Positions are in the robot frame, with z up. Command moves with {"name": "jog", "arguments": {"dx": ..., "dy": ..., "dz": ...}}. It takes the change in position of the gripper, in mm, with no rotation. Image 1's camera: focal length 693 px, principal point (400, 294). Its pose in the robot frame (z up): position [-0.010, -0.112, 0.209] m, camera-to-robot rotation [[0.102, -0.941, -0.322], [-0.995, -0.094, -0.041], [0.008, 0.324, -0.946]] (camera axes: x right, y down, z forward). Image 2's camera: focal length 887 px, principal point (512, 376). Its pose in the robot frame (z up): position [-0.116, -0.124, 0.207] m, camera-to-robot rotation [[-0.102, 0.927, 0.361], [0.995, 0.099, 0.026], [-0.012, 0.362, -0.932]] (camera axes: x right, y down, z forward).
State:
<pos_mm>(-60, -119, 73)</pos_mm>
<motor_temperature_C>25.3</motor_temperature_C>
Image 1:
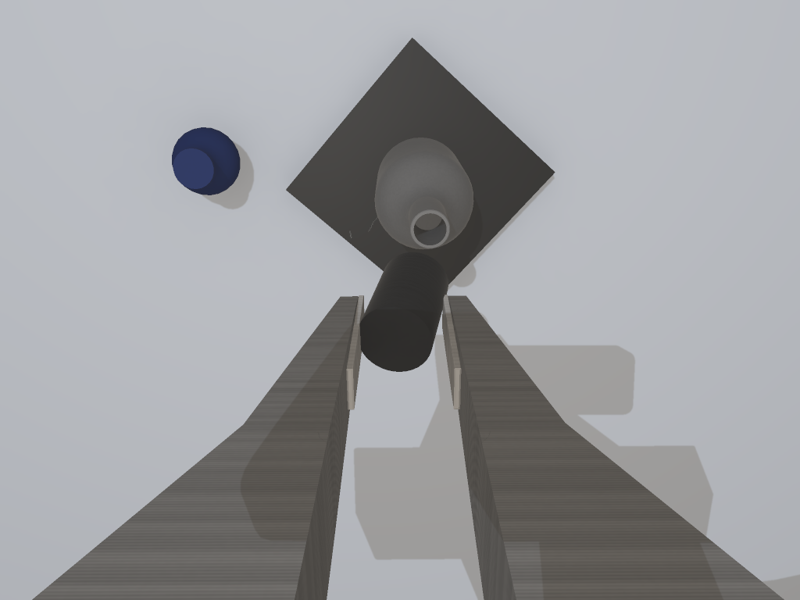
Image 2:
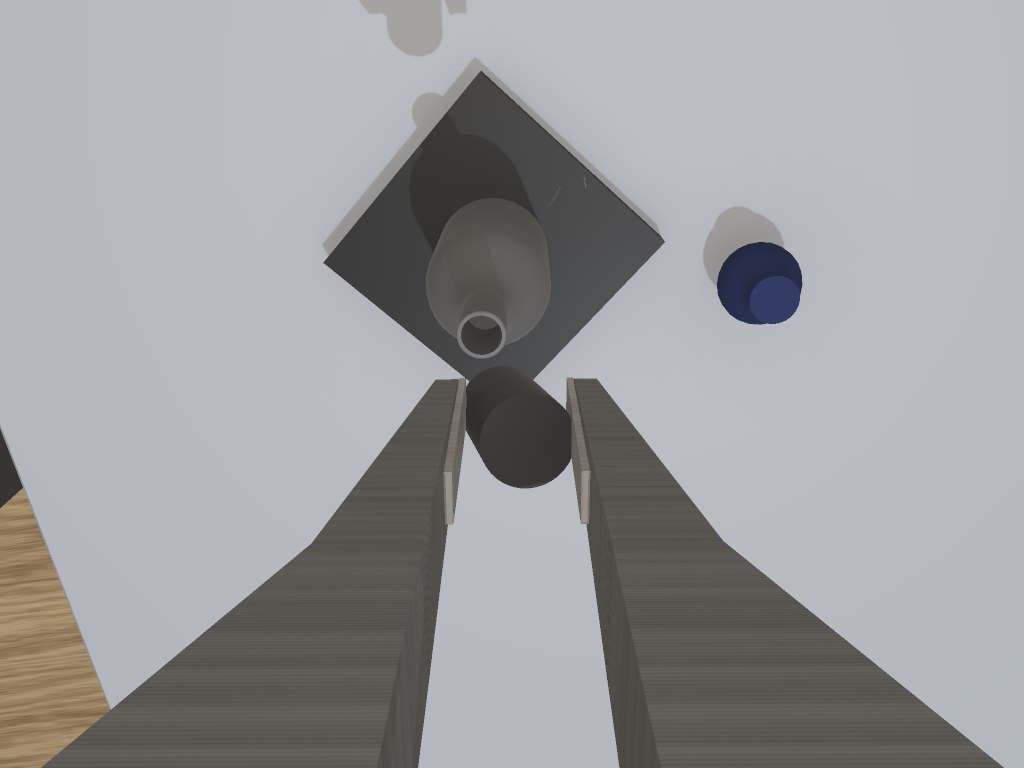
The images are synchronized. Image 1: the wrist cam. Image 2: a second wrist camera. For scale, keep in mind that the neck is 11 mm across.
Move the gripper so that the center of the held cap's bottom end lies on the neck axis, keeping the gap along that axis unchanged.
{"name": "jog", "arguments": {"dx": 2, "dy": -5, "dz": 0}}

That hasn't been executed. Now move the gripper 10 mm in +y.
{"name": "jog", "arguments": {"dx": 0, "dy": 10, "dz": 0}}
